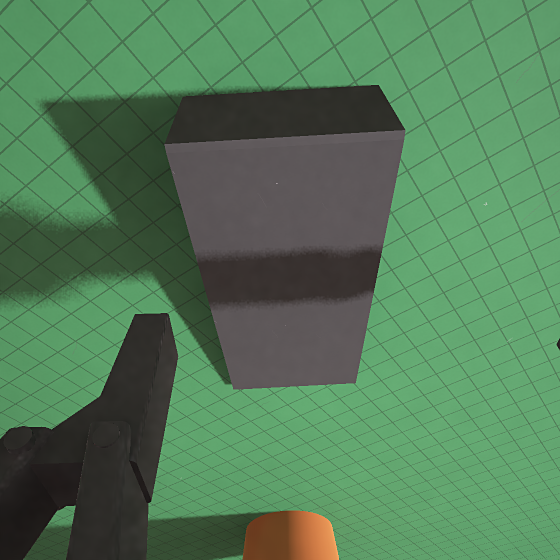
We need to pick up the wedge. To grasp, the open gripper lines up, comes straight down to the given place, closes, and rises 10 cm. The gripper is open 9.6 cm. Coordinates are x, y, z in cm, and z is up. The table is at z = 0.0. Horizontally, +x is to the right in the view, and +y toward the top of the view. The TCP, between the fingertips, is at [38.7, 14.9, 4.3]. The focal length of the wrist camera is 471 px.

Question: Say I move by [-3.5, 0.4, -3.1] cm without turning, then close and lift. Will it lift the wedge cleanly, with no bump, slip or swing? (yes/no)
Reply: yes

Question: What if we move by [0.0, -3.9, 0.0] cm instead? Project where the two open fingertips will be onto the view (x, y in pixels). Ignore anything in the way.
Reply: [192, 428] and [516, 417]

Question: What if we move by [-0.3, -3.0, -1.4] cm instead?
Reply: [184, 373] and [497, 363]
